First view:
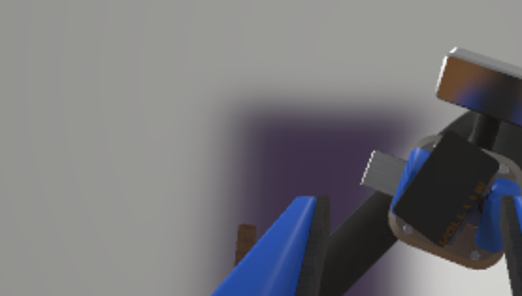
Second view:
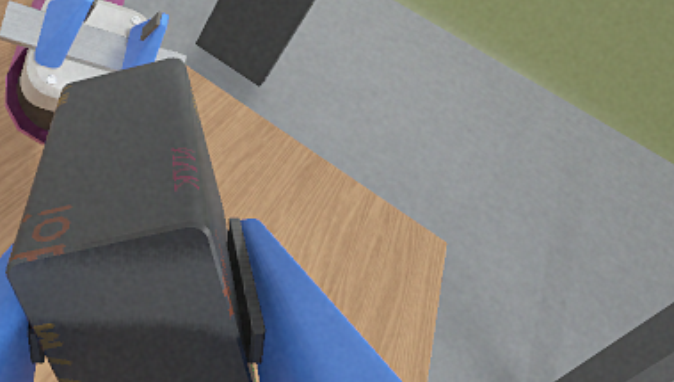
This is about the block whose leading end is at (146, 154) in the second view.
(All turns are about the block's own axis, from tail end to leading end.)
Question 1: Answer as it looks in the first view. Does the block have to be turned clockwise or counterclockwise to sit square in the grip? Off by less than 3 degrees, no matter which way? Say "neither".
counterclockwise
